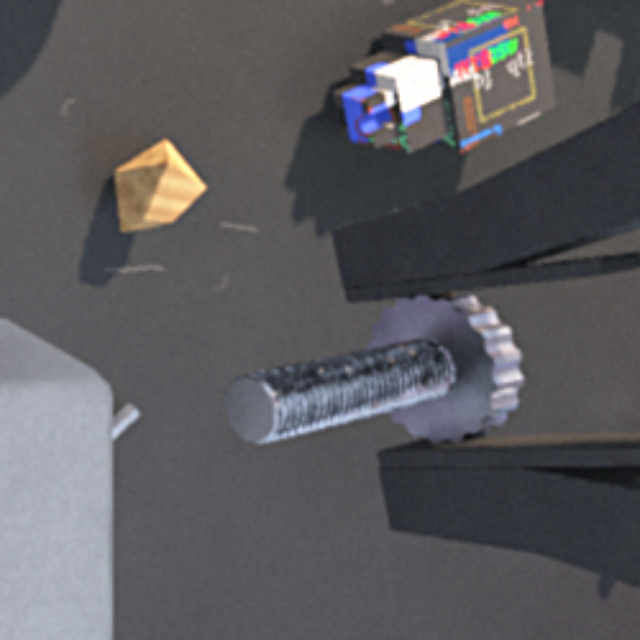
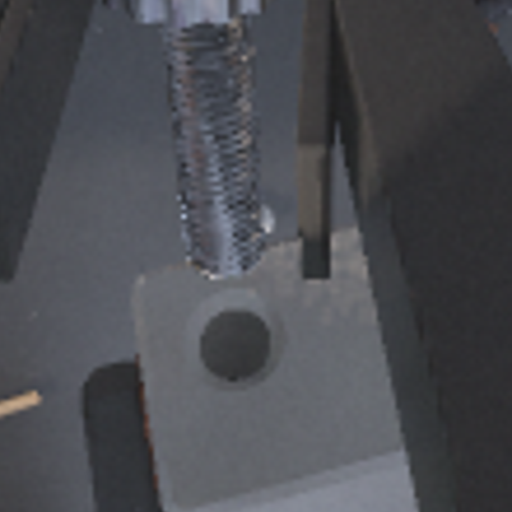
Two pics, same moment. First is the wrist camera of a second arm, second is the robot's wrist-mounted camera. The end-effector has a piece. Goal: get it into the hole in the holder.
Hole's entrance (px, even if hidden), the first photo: (44, 434)
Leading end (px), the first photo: (250, 409)
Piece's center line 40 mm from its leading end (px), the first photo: (445, 364)
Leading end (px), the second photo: (225, 248)
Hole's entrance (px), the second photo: (234, 338)
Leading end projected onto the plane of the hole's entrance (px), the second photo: (234, 338)
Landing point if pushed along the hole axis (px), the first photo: (44, 433)

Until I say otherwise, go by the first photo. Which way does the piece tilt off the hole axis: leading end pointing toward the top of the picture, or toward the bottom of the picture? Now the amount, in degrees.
Down, 4 deg

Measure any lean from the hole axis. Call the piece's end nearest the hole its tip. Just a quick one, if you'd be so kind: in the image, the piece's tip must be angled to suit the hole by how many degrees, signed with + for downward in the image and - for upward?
-4°

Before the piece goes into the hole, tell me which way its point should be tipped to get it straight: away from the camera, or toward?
Away

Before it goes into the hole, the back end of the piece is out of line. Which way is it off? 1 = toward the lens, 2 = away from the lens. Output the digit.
2
